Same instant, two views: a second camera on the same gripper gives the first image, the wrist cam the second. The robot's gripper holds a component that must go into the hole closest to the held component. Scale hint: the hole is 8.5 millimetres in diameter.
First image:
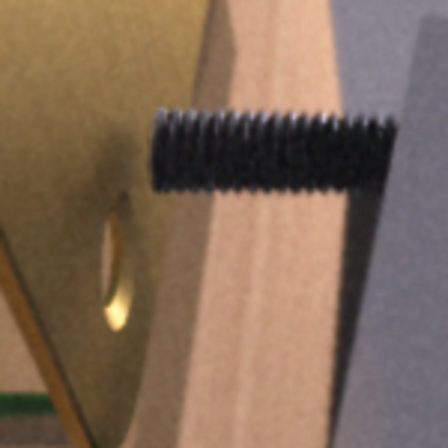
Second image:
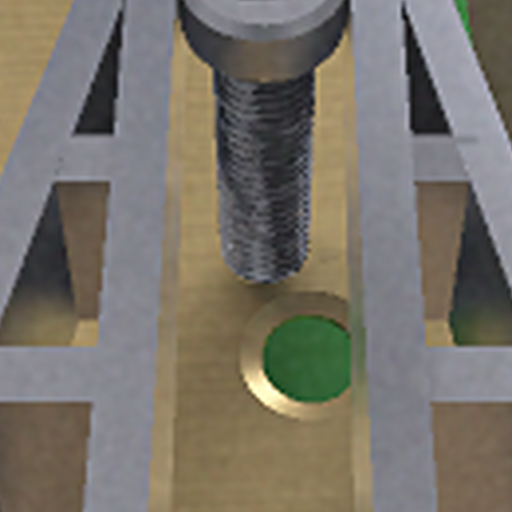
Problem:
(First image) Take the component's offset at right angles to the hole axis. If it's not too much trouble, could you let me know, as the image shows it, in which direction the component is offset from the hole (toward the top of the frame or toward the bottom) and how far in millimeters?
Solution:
Toward the top of the frame, 9.6 mm
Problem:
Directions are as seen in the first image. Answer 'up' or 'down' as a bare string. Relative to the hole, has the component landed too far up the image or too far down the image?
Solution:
up
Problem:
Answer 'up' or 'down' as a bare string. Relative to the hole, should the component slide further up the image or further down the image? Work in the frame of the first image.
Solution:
down
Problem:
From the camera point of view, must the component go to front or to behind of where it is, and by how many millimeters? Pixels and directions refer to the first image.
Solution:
To front, 2.2 mm
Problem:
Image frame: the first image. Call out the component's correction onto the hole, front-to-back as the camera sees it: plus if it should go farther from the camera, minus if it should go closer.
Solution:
-2.2 mm
